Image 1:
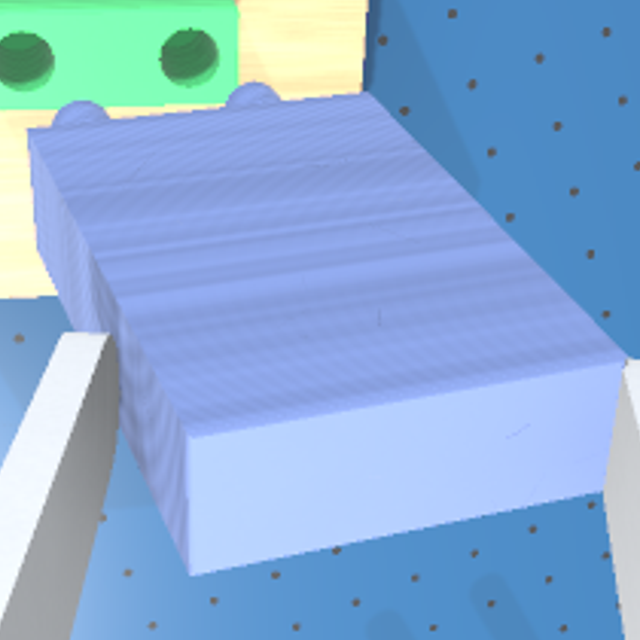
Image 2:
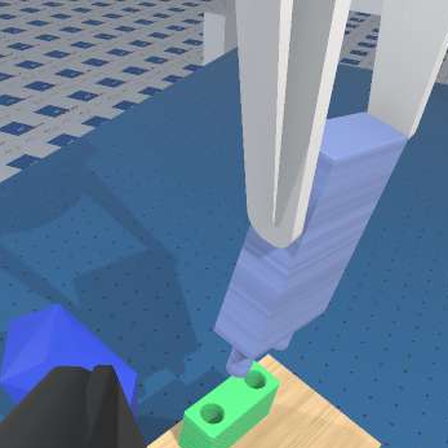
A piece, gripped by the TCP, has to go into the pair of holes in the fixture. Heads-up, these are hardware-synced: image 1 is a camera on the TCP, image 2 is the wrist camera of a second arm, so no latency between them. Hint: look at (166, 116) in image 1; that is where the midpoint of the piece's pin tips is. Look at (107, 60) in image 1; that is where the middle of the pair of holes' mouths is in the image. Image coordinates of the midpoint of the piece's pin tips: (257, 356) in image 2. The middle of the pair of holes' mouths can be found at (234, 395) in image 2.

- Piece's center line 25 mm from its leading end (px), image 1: (226, 200)
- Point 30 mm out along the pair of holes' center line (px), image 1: (133, 150)
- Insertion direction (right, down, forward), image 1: [-0.23, -0.56, 0.79]
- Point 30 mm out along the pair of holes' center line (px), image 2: (251, 337)
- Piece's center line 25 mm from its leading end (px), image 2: (281, 299)
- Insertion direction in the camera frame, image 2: [-0.22, 0.70, 0.68]
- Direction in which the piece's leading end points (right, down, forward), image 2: [-0.31, 0.75, 0.58]
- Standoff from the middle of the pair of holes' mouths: 17.6 mm
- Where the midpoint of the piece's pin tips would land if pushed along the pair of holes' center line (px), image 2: (247, 389)
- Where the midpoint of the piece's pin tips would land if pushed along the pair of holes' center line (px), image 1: (149, 66)

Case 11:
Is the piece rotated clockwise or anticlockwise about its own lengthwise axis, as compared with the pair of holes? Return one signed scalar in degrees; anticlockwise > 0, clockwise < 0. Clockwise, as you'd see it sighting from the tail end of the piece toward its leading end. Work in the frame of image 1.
1

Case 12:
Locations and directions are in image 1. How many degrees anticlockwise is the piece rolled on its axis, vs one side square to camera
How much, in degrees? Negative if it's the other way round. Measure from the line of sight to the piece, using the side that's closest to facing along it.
-32

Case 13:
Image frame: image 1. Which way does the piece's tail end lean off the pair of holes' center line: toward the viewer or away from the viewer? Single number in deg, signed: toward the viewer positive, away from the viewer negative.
-3

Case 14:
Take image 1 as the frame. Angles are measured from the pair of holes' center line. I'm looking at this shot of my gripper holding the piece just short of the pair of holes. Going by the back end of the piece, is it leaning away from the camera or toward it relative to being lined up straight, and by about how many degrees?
Away from the camera, 3°

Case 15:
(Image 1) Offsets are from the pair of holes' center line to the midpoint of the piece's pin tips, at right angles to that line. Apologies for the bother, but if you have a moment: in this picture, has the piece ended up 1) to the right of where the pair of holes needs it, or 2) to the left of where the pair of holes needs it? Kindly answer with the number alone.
1

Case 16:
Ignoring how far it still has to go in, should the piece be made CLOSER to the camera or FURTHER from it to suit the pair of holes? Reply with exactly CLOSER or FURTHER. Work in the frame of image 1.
CLOSER

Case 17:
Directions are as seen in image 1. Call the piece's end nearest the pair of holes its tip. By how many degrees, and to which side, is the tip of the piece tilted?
8° to the left

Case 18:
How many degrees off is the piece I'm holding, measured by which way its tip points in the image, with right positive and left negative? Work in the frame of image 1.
-8°

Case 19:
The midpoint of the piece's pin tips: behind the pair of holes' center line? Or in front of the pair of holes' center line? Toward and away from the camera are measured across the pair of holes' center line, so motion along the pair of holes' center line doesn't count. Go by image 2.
Behind

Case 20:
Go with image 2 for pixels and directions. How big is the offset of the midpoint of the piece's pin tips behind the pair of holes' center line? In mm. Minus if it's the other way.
4.4
